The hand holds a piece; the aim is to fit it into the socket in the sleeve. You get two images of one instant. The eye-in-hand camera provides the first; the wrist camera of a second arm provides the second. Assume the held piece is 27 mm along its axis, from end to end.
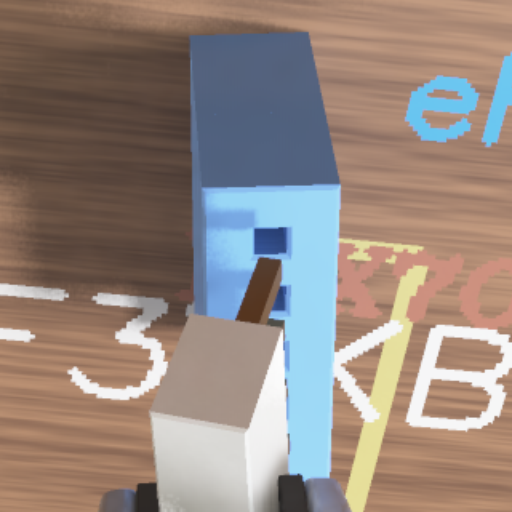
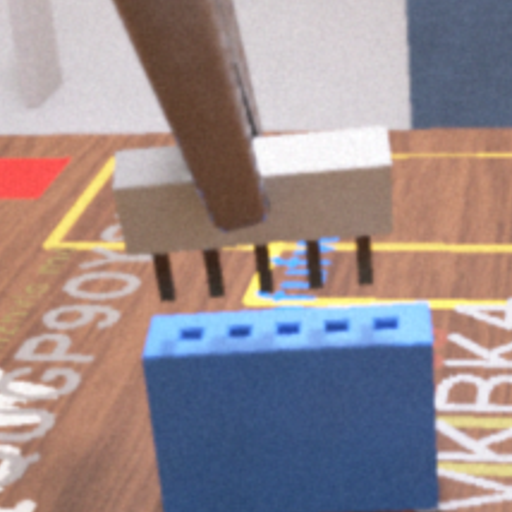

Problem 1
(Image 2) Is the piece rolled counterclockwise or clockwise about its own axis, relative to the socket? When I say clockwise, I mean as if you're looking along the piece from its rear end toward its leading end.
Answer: Counterclockwise

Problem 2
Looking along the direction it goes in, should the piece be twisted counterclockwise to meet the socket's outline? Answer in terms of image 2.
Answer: No.

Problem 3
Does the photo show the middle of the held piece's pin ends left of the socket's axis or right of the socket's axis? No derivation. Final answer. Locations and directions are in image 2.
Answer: Left

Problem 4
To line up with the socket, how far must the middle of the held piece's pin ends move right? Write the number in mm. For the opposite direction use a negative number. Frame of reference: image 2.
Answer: 2.8

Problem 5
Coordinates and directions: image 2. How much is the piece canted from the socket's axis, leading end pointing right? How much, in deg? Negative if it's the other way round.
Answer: 1

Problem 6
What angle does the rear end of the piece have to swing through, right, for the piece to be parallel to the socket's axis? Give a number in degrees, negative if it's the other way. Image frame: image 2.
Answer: 1

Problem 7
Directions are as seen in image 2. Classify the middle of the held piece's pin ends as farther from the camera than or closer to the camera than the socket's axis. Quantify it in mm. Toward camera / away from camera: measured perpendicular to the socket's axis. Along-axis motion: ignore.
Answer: Farther, 0.3 mm

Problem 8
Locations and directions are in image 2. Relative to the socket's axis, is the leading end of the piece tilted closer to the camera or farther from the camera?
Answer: Farther
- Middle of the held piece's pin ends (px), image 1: [276, 385]
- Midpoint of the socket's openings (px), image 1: [269, 356]
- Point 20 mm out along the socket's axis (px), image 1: [286, 495]
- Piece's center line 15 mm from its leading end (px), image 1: [242, 489]
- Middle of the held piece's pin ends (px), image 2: [266, 288]
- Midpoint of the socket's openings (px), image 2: [287, 328]
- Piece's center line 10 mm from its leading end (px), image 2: [260, 242]
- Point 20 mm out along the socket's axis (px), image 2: [277, 215]
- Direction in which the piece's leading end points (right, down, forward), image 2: [0.09, 0.69, 0.72]
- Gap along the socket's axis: 7.4 mm
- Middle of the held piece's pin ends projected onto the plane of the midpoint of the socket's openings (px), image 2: [270, 329]
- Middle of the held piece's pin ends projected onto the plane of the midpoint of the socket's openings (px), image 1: [270, 337]
